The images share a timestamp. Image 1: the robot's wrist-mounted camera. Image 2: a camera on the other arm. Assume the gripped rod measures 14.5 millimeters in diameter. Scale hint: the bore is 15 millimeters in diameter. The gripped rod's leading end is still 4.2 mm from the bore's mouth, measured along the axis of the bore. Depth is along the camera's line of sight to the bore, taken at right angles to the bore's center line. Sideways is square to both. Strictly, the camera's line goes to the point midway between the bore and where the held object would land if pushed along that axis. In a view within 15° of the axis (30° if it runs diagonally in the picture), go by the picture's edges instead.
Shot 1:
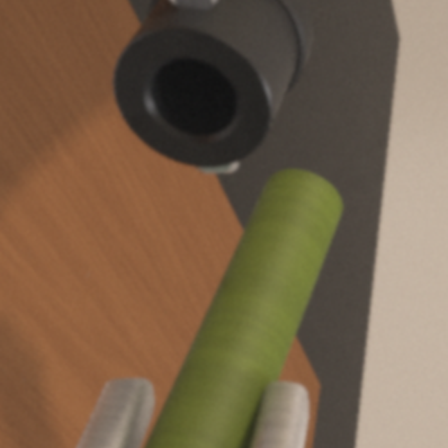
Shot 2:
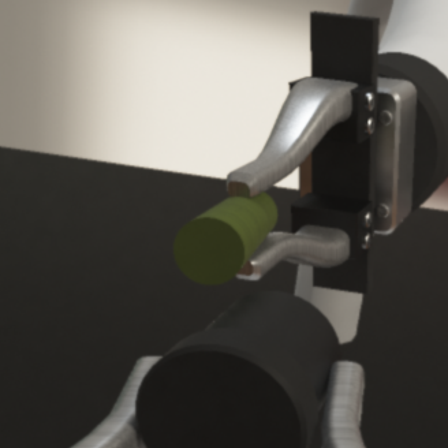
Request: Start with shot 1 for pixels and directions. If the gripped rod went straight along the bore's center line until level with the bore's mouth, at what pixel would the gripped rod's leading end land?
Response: (307, 187)
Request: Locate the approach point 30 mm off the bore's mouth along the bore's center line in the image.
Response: (140, 193)
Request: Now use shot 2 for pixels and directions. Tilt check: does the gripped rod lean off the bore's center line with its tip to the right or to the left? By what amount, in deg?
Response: Right, 12°
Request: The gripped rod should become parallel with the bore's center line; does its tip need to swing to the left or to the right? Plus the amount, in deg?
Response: Left, 12°
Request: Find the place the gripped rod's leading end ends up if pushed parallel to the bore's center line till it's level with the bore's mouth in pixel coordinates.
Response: (201, 257)
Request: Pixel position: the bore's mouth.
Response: (278, 351)
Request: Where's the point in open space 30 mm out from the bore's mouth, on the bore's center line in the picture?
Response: (314, 304)
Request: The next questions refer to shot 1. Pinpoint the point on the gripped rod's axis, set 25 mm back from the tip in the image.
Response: (260, 302)
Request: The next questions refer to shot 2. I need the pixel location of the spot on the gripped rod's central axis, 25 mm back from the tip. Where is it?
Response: (228, 234)
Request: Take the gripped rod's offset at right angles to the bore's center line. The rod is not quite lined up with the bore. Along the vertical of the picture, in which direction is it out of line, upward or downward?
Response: Upward
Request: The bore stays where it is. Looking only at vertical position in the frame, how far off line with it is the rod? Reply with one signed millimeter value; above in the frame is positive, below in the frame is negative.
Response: +20.8 mm
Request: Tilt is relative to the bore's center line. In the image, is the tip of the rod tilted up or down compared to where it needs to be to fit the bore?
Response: up
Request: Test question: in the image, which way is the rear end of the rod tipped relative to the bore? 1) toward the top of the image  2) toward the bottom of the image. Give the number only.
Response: 2
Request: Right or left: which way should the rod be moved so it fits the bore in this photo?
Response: right
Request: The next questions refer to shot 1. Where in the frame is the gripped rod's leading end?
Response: (303, 199)
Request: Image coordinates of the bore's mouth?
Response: (192, 101)
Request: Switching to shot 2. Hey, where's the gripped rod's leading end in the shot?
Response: (209, 251)
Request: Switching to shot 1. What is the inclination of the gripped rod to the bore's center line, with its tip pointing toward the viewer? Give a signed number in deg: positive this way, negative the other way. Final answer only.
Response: 13
